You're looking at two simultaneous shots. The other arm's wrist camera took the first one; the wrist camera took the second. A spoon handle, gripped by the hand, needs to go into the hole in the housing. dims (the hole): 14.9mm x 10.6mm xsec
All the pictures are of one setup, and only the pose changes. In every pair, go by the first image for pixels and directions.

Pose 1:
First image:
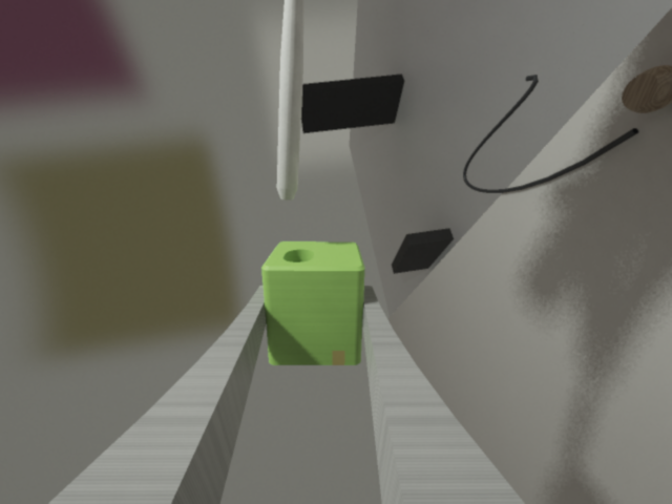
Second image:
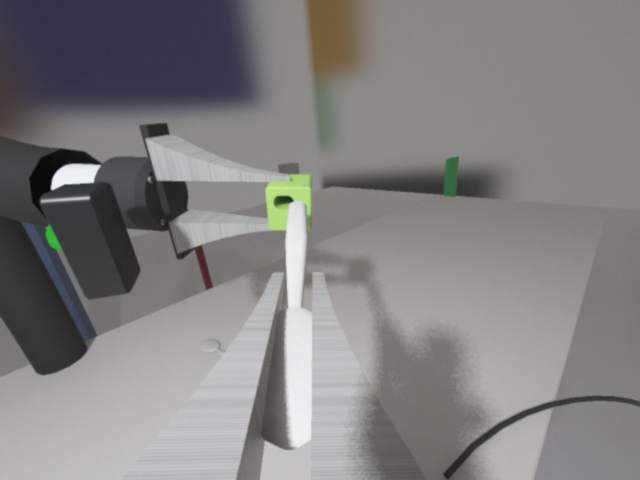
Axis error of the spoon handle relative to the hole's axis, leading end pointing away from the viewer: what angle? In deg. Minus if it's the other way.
-1.5
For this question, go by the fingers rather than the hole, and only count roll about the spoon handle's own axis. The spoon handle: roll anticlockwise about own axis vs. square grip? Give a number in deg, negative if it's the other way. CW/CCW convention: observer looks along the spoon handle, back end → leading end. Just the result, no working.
-0.1
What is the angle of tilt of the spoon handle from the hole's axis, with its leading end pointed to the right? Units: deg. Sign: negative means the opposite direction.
-4.6
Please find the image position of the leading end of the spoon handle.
(287, 199)

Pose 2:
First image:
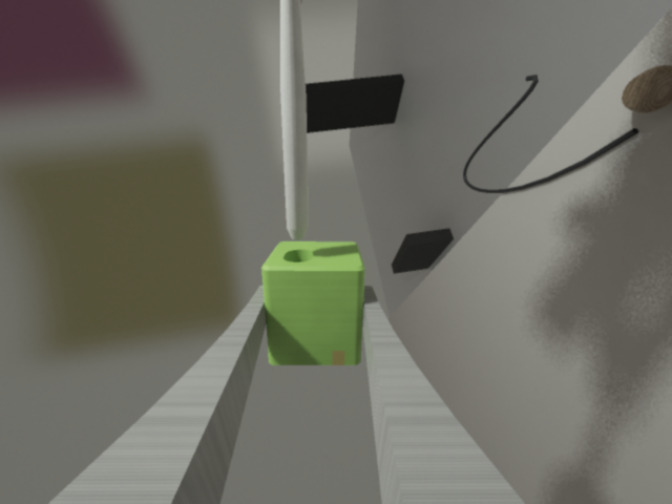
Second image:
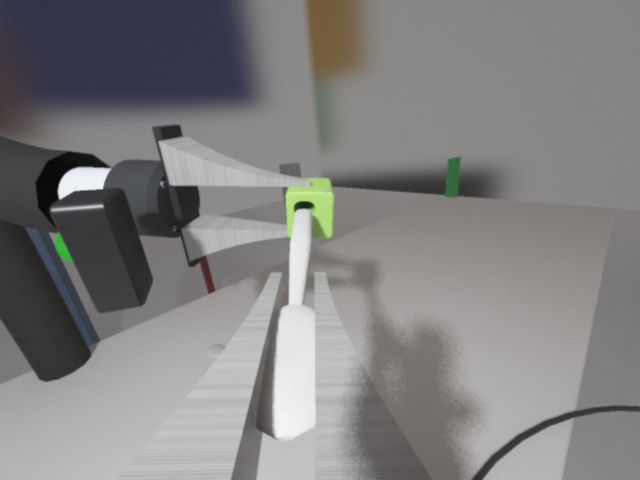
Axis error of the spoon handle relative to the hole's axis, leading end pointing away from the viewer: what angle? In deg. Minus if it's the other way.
0.0
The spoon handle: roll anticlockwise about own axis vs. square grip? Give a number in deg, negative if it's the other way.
0.0
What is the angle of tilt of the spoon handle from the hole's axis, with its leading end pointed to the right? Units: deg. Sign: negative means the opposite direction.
0.0
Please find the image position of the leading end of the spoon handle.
(298, 237)

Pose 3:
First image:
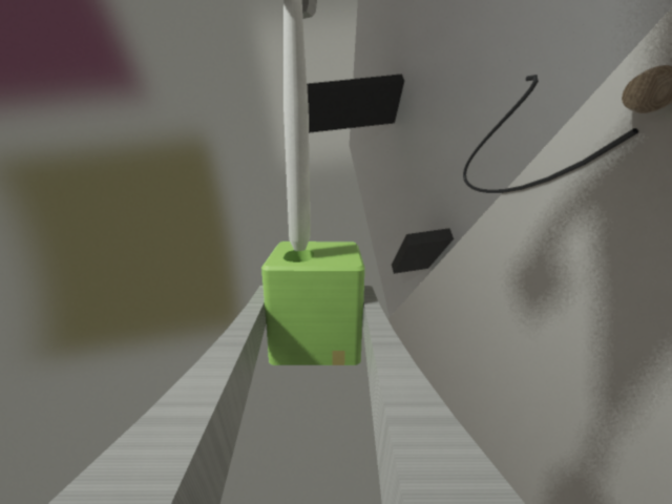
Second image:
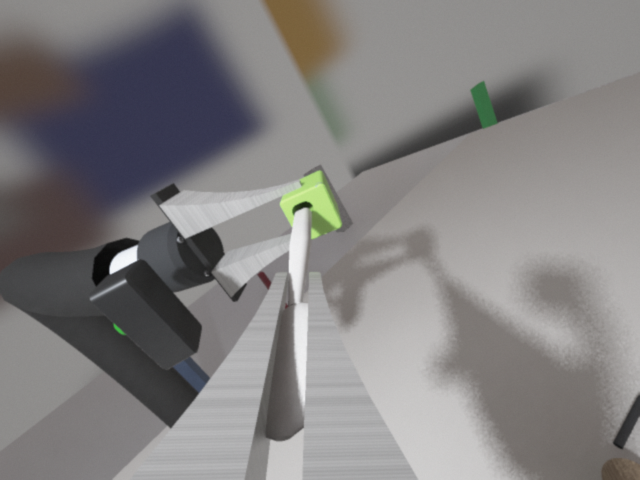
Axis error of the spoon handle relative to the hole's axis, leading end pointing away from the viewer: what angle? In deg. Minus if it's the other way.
-0.1
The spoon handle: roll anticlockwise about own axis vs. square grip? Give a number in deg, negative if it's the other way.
+24.7
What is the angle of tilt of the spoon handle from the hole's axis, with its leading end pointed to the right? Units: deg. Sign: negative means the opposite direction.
-0.1
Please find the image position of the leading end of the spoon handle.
(300, 248)

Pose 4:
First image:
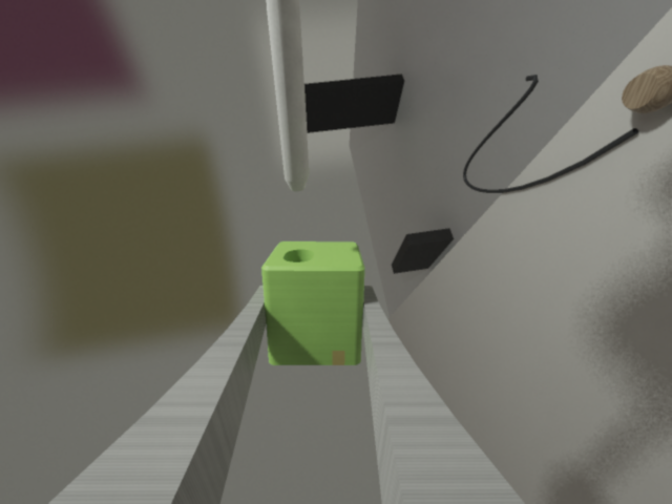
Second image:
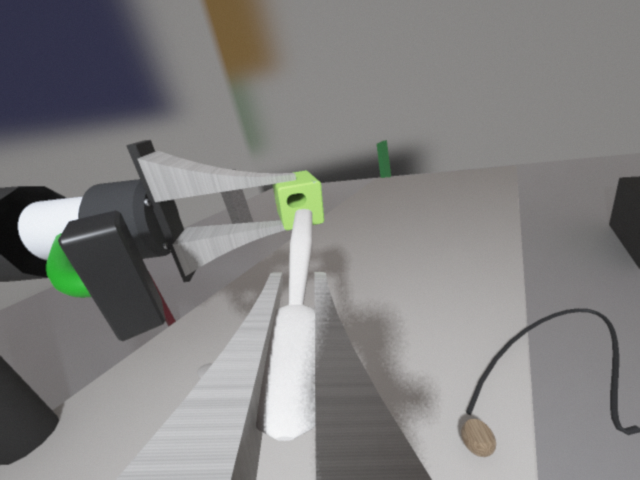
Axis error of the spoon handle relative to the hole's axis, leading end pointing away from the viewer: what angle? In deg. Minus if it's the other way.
+14.8
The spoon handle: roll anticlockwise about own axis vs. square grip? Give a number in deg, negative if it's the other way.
0.0
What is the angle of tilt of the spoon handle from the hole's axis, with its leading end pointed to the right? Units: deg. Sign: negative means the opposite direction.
+2.7
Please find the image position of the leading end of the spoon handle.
(298, 187)

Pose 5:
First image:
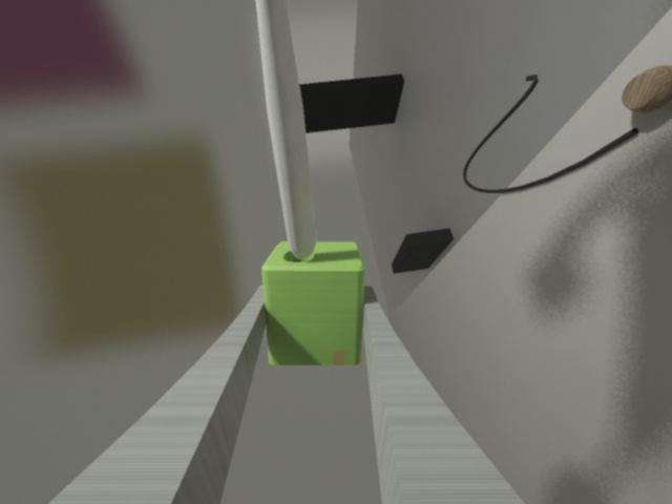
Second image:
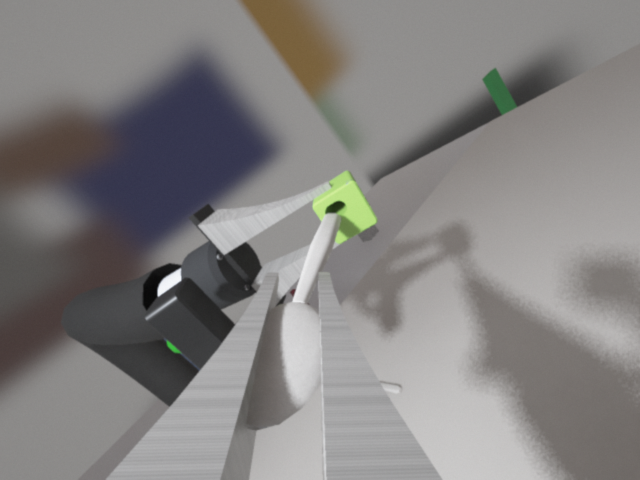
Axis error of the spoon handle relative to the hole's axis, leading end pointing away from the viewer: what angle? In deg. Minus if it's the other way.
+8.0
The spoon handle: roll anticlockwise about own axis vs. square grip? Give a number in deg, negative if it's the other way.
+2.1
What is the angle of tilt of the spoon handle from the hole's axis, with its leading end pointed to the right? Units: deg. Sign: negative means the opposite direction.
+5.4
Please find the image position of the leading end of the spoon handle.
(304, 254)

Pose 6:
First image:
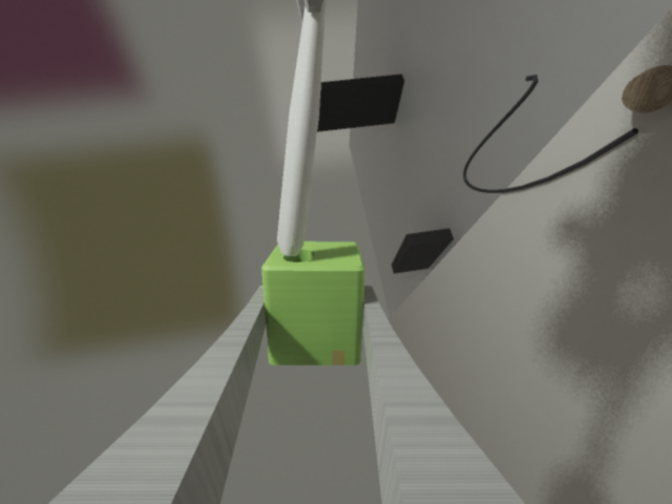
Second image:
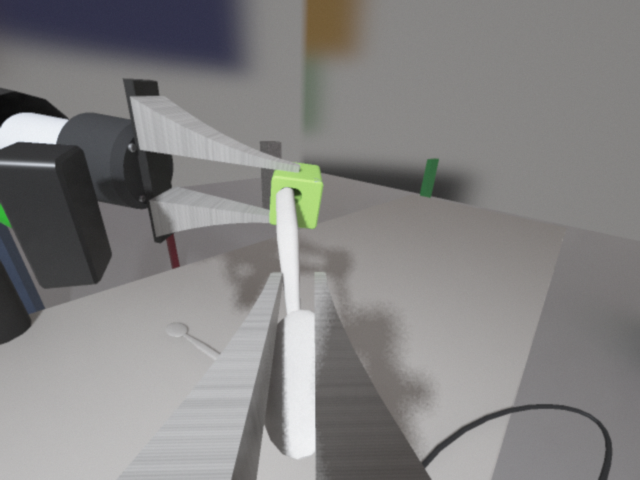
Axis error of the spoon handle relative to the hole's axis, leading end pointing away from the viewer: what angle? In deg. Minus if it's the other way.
-4.8
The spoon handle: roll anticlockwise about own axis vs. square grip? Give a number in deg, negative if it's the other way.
+27.5
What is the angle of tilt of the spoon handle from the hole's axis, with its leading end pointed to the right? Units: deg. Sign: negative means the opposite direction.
-8.2
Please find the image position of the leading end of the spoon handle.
(289, 253)
